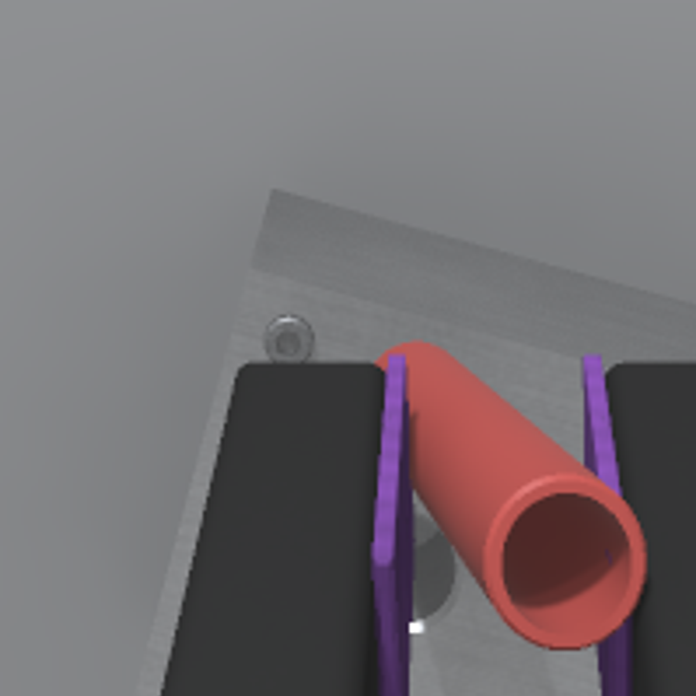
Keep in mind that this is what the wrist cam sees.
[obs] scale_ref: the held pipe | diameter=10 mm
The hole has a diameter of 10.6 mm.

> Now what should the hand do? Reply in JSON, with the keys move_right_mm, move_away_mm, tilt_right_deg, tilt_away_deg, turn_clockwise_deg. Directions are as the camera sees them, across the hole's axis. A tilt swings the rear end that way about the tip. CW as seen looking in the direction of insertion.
{"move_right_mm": -2.5, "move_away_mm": 18.1, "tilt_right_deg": -9, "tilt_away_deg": 8, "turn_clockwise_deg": 0}
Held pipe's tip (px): (415,397)
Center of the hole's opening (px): (401,572)
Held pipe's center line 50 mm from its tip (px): (562,558)
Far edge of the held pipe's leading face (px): (421,453)
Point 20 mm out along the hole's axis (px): (406,687)
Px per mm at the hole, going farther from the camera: 10.5
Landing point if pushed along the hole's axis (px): (414,382)
